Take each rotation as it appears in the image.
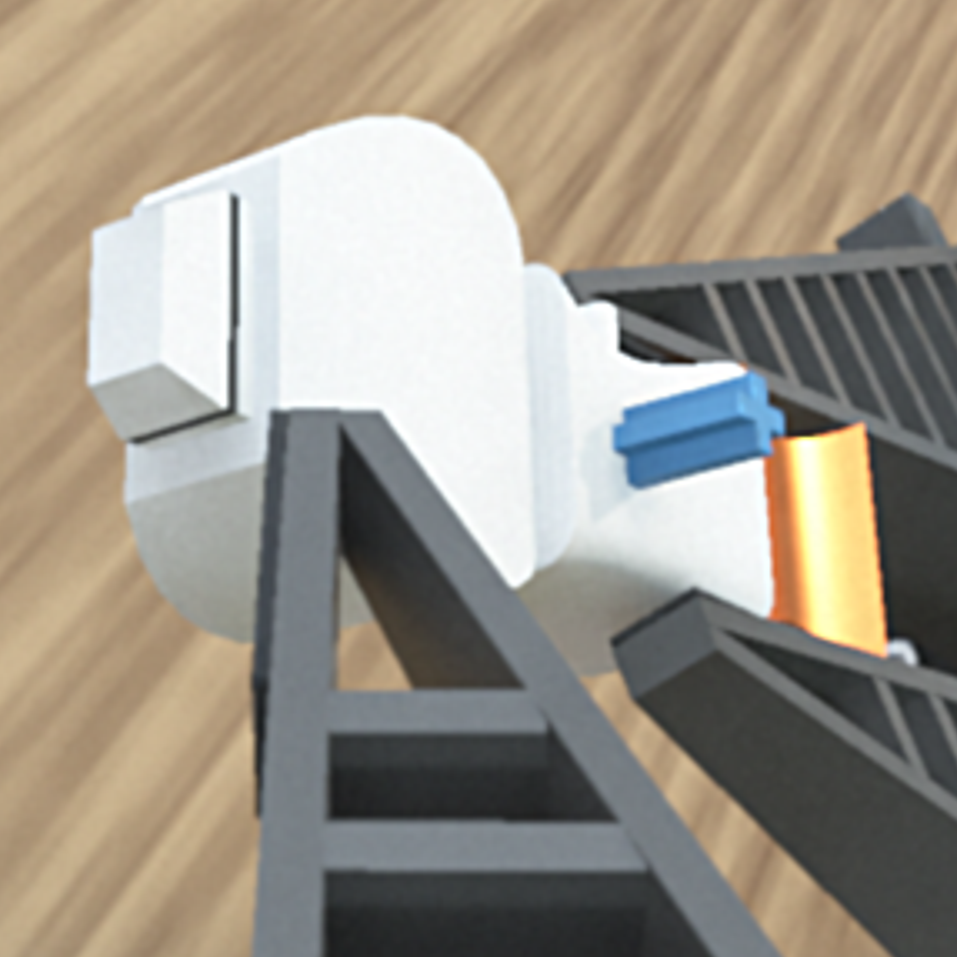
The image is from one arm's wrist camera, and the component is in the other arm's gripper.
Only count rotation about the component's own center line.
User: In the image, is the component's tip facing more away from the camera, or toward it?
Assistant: toward

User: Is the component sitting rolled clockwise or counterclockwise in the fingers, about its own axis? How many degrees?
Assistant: 19 deg clockwise
